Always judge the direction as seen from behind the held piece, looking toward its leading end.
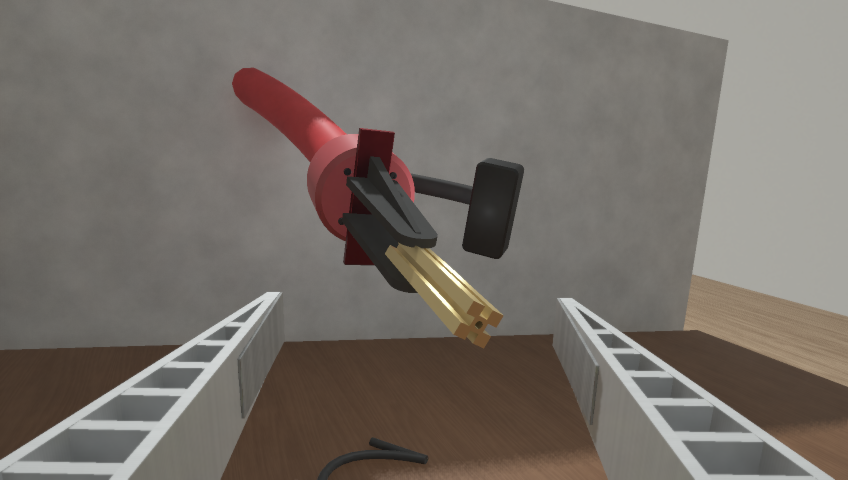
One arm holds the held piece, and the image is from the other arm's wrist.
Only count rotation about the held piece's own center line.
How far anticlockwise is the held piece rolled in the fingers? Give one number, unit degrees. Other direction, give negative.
+24
